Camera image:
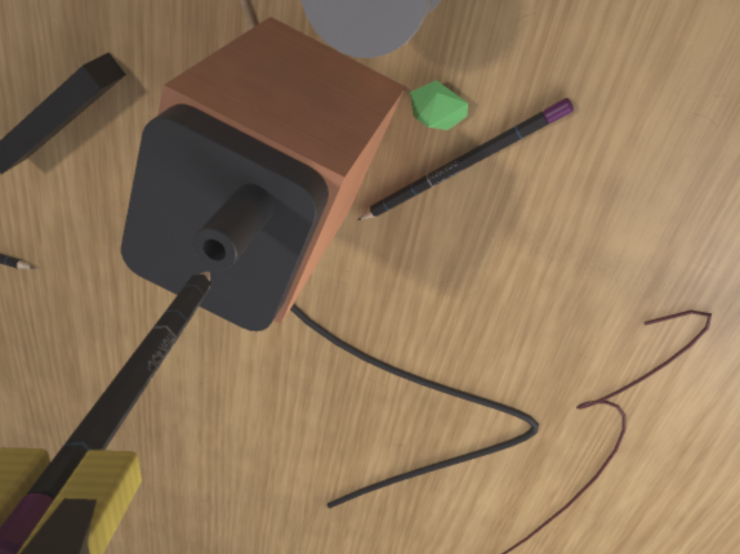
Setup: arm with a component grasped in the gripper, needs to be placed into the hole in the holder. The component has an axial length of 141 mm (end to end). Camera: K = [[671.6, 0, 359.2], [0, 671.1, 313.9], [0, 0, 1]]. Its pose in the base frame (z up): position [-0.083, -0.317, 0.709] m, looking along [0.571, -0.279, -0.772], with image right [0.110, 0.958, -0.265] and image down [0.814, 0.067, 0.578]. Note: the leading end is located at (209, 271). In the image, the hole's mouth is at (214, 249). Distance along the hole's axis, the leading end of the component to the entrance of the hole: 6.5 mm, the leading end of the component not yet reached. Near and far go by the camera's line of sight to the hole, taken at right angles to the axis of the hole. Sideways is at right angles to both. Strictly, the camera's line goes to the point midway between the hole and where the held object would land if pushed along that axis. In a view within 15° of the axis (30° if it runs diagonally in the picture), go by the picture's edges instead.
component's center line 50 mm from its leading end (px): (166, 331)
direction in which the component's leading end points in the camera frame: [0.04, -0.41, 0.91]
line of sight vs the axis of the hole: 41°
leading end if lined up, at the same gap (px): (206, 259)
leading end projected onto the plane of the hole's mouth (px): (216, 262)
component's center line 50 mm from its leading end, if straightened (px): (136, 358)
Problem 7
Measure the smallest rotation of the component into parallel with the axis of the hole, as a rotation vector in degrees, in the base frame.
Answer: [14, 11, 0]
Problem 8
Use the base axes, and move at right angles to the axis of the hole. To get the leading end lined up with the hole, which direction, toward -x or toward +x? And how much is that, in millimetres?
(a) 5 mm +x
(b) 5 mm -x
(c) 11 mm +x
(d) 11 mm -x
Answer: b
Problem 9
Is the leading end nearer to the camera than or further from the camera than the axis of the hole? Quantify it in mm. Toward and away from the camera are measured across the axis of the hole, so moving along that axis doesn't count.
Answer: further, 4 mm
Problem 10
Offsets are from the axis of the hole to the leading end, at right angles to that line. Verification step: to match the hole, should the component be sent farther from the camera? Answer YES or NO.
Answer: NO
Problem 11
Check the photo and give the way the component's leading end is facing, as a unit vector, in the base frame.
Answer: [0.19, -0.24, -0.95]
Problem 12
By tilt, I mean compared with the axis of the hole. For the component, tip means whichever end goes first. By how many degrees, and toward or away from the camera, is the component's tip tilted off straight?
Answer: 18 degrees, away from the camera.
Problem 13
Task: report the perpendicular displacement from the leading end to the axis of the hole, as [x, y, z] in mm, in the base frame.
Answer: [-5.3, 0.4, 0.0]
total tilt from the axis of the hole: 18°
